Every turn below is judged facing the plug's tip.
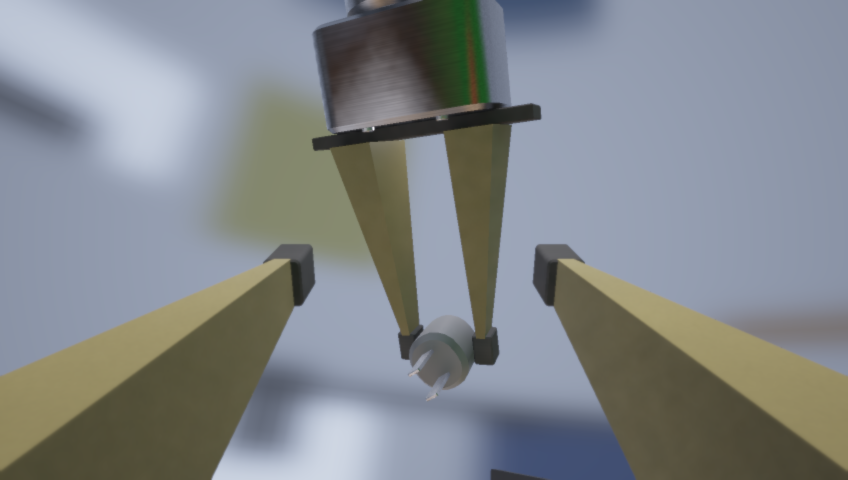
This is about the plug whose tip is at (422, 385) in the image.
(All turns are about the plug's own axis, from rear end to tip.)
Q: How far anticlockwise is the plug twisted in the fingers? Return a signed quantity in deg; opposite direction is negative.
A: 31.4

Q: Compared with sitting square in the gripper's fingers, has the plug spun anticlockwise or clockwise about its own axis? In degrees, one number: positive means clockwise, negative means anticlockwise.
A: -31.4
